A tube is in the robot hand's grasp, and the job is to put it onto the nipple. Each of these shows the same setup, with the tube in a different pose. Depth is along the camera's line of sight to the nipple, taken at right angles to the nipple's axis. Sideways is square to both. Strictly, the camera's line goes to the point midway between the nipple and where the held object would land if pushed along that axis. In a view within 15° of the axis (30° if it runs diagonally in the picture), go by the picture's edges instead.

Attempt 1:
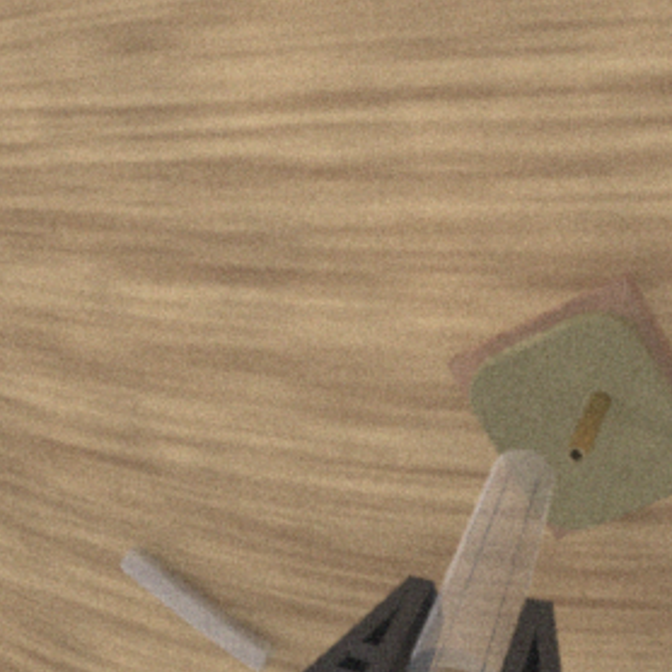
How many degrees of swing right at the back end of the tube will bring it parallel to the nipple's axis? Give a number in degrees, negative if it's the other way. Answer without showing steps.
-5

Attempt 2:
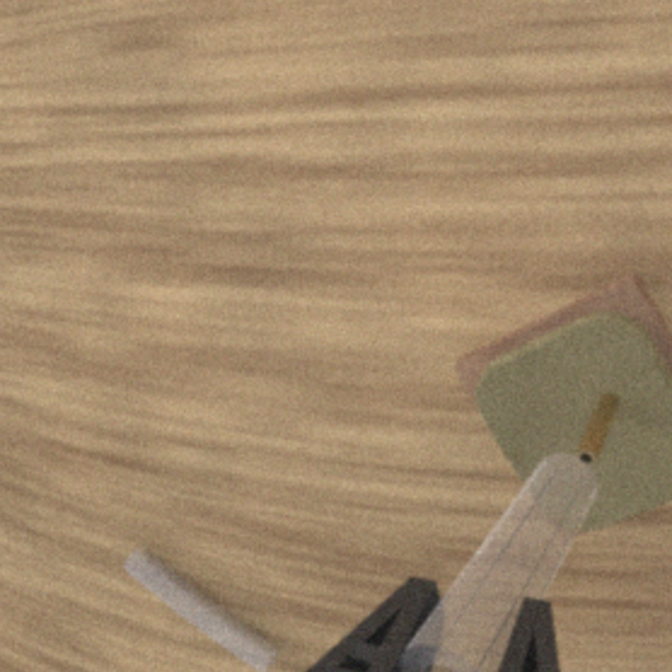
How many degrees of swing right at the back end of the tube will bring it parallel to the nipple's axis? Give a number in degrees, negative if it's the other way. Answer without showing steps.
4
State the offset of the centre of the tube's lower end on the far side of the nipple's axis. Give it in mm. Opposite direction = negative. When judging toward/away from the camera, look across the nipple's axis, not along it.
-0.7

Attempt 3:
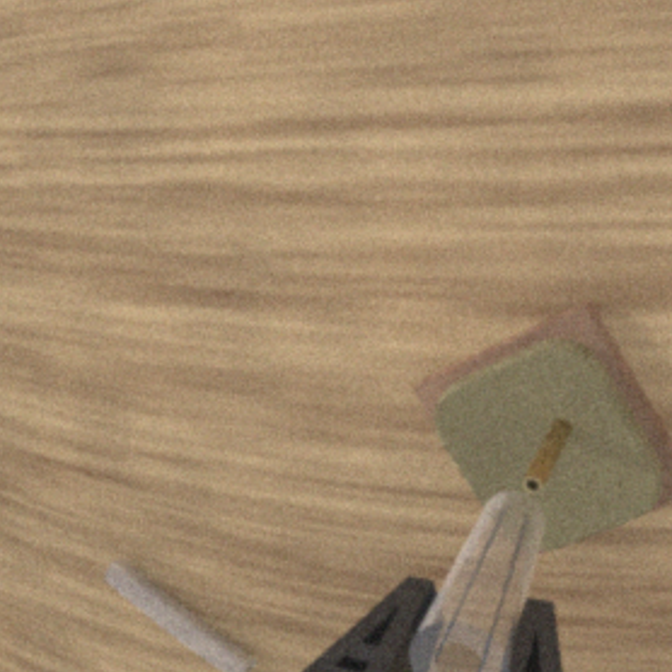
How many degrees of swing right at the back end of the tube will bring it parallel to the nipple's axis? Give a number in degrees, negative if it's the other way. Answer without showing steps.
-2

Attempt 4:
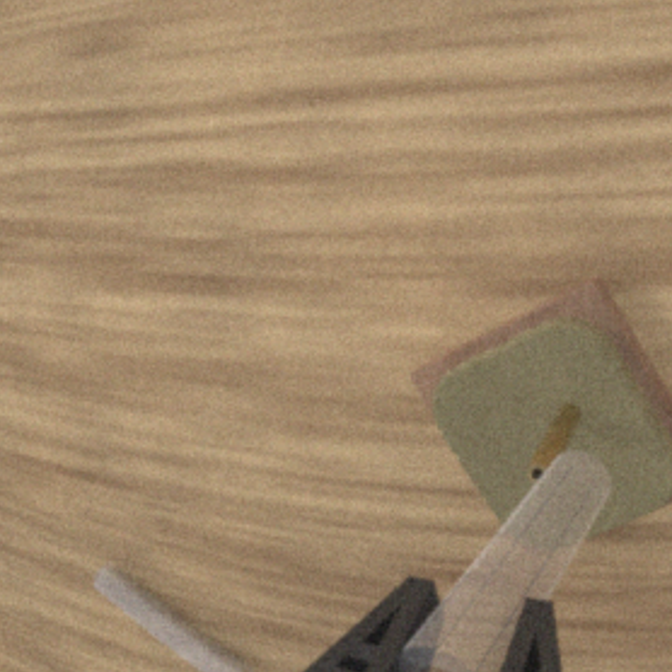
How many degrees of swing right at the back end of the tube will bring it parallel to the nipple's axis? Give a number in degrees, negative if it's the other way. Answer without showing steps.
6
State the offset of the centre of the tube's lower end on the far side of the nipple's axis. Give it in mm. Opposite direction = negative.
-3.1

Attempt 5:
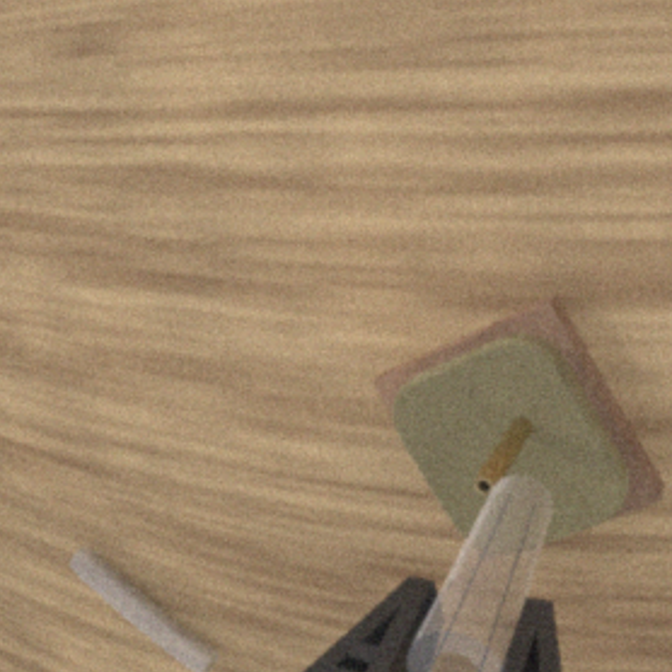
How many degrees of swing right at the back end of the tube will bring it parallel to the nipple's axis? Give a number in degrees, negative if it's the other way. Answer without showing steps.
-2

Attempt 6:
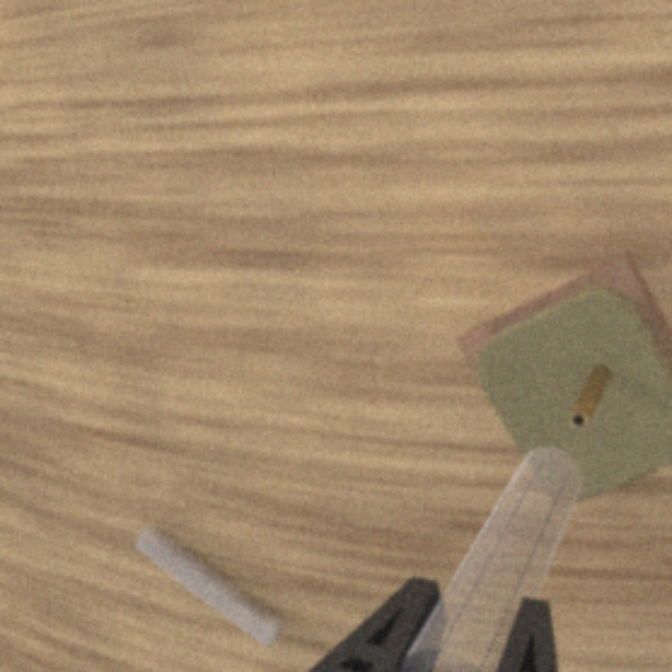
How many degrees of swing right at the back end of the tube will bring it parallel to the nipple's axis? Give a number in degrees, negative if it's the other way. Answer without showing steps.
0
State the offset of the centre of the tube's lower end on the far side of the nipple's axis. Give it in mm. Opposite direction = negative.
0.0

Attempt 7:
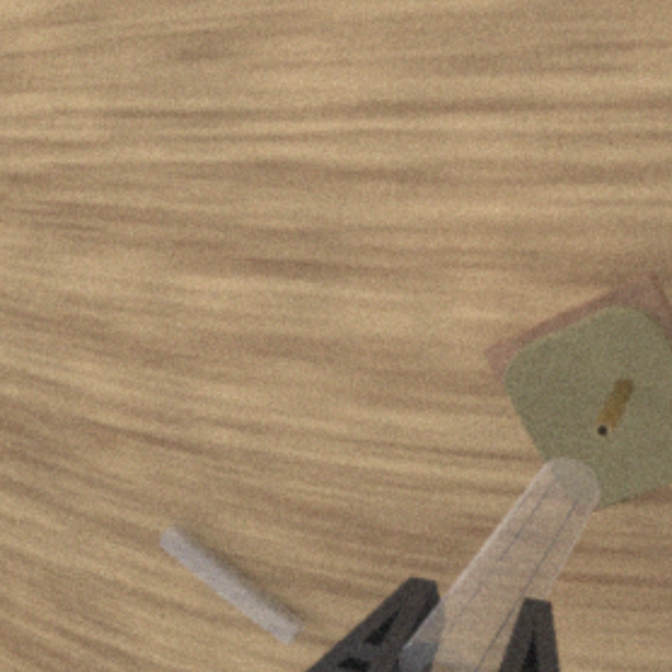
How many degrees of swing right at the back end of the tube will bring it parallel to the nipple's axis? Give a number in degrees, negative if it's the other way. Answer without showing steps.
3
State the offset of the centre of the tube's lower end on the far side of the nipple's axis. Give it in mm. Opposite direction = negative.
-2.1

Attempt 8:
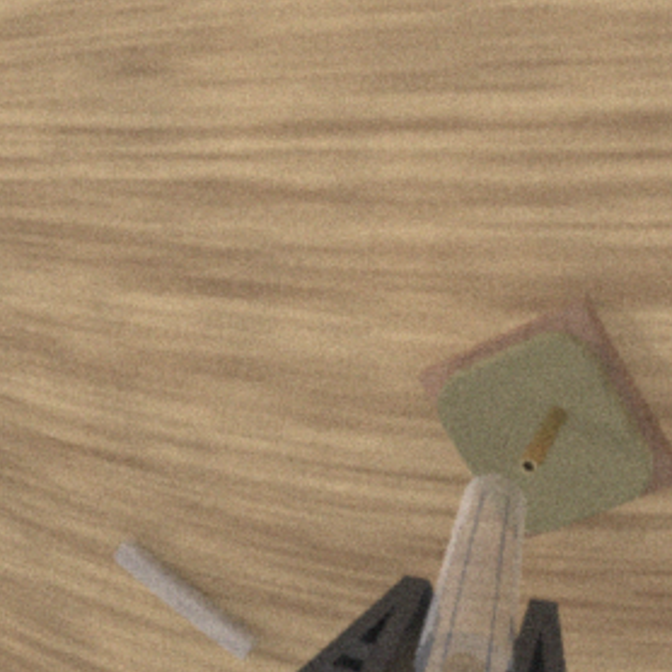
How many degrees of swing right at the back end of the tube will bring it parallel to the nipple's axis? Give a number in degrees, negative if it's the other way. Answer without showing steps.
-7
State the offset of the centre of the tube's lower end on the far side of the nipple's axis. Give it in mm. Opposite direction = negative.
-4.0
